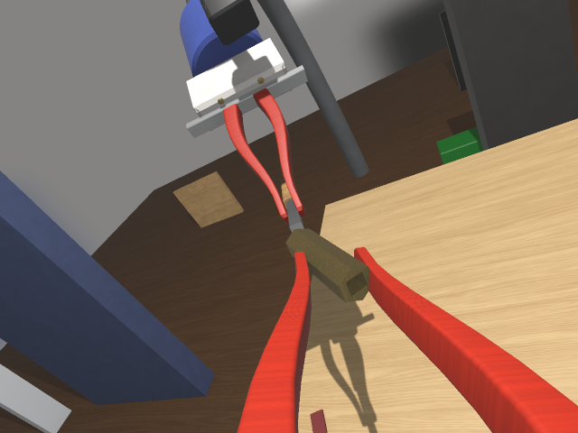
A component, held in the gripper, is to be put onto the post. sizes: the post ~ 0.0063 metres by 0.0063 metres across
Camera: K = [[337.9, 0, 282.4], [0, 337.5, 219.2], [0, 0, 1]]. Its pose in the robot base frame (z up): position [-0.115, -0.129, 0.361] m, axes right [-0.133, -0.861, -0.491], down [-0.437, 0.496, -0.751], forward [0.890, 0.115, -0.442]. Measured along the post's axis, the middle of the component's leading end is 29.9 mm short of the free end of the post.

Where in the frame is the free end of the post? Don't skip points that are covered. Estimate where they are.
(297, 229)
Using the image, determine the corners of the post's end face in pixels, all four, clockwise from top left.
(289, 226), (300, 221), (305, 232), (294, 237)
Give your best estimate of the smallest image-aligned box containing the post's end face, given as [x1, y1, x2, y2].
[289, 221, 305, 237]
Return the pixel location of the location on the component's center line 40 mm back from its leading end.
(353, 282)
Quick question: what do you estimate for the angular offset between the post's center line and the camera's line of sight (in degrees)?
17 degrees
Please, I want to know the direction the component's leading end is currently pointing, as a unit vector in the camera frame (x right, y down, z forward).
[-0.40, -0.27, 0.88]
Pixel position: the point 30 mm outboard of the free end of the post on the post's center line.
(301, 249)
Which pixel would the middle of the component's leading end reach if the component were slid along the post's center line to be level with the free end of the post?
(295, 222)
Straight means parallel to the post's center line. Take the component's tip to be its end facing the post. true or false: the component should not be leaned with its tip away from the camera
false
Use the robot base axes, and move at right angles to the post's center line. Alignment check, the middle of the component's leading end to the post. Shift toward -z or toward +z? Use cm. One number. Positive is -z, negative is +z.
+0.3
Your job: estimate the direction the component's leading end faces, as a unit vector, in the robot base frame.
[0.95, 0.31, 0.01]
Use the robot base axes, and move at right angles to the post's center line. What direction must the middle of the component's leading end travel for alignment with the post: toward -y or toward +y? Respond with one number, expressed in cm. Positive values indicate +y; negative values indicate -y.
+0.1
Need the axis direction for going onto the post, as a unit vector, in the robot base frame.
[0.98, 0.00, -0.22]
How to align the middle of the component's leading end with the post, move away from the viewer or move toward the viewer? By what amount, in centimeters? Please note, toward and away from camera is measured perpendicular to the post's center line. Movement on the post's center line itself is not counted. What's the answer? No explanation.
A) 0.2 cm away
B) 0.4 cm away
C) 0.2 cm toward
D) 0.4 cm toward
B
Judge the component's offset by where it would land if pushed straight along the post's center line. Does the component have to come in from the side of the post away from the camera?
No
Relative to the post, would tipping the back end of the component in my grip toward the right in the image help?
No
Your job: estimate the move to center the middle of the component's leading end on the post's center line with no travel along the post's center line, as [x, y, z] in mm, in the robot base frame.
[-0.8, 1.0, -3.4]
